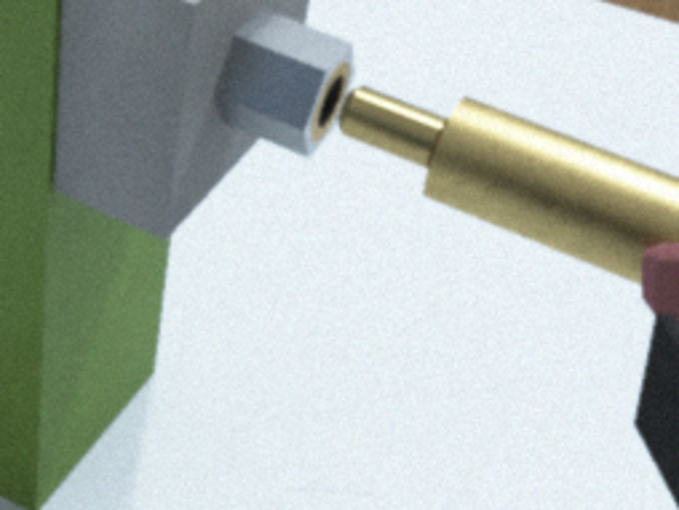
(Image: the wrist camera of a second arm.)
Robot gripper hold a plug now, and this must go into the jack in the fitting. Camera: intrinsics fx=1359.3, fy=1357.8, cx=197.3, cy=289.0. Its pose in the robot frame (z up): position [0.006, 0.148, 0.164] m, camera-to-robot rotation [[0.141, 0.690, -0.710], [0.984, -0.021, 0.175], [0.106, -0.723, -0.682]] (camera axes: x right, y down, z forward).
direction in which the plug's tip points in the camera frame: [-0.87, -0.40, 0.28]
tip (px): (346, 107)
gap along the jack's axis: 3.2 mm

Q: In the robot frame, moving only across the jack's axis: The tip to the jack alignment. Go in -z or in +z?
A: -z
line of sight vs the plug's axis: 76°
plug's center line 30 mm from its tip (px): (629, 219)

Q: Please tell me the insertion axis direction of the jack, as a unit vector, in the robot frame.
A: [-0.60, -0.80, 0.00]
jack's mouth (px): (330, 101)
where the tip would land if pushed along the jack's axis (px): (317, 96)

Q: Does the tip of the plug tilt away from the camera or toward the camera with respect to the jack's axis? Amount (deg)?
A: 0°

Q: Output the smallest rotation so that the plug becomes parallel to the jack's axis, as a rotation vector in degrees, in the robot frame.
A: [0, 0, 0]
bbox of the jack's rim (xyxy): [317, 75, 343, 128]

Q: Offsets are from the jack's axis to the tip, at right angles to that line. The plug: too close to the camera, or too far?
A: Too close

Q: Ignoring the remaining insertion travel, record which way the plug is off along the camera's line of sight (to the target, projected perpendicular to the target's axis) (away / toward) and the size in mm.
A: Toward, 5.6 mm

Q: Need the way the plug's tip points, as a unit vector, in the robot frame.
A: [-0.60, -0.80, 0.00]
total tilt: 0°
